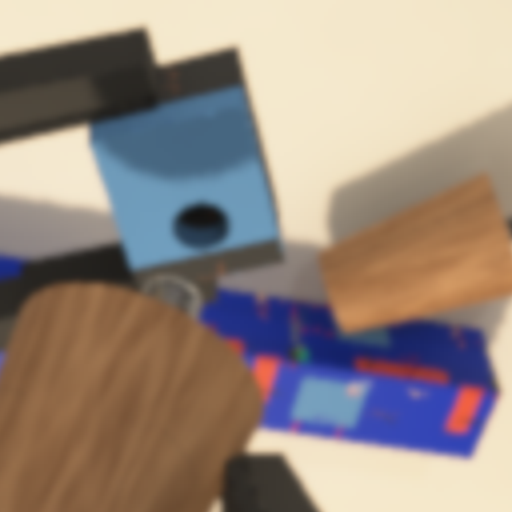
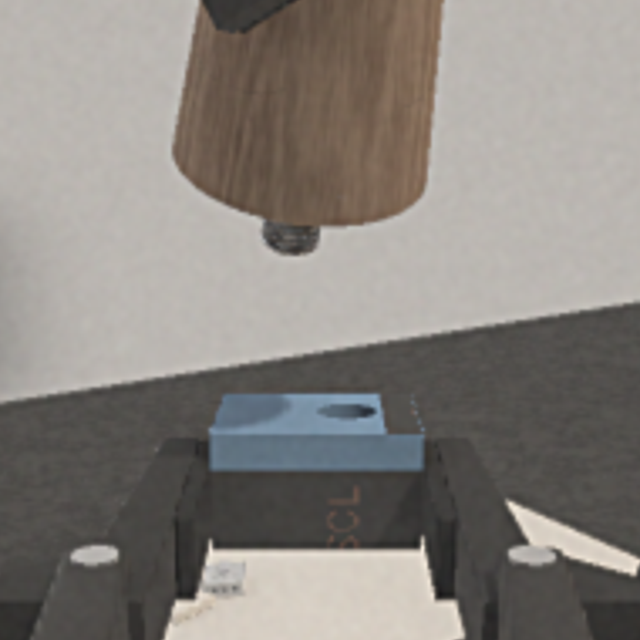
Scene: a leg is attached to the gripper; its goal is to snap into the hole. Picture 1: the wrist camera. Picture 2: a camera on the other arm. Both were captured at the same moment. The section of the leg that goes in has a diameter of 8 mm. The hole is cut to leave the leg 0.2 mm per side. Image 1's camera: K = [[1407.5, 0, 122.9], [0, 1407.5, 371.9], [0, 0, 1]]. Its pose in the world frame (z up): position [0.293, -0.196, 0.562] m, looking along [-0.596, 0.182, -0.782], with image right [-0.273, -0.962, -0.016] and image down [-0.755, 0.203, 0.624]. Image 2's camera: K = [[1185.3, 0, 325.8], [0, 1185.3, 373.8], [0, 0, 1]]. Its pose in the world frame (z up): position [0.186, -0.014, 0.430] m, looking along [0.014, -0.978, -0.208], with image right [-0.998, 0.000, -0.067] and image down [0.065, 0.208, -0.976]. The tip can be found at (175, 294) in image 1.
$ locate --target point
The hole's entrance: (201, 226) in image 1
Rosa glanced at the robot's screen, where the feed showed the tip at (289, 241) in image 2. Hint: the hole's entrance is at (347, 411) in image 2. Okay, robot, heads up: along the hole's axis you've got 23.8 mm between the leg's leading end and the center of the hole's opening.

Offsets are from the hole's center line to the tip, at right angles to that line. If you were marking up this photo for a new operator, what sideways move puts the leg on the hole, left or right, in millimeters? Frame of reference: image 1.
Right, 4 mm
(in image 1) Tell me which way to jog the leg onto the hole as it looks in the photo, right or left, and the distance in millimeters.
Right, 4 millimeters
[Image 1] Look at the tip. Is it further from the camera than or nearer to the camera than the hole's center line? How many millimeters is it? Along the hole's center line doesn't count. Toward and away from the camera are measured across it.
Nearer, 7 mm
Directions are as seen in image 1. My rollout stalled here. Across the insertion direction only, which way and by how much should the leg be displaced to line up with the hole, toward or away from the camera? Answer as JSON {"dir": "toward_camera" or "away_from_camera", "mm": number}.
{"dir": "away_from_camera", "mm": 7}
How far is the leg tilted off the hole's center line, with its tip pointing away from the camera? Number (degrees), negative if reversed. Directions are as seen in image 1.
-14
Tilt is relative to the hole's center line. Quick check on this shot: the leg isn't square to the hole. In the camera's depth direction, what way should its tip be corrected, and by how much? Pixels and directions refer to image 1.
Away from the camera, 14°
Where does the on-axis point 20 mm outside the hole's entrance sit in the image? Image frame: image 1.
(206, 316)
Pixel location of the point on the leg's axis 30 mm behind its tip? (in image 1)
(83, 489)
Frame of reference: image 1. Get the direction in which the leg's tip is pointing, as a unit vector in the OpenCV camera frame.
[0.38, -0.78, 0.49]
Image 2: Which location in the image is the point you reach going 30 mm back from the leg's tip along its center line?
(319, 24)
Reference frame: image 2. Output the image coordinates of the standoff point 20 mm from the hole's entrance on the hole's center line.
(347, 268)
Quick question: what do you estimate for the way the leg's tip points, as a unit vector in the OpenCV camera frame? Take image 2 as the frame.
[-0.14, 0.78, 0.61]
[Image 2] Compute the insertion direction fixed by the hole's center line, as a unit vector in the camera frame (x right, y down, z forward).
[0.00, 0.98, 0.22]
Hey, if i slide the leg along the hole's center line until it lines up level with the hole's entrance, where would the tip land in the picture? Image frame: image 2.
(290, 415)
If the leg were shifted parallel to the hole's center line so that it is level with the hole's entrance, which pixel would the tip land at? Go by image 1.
(171, 186)
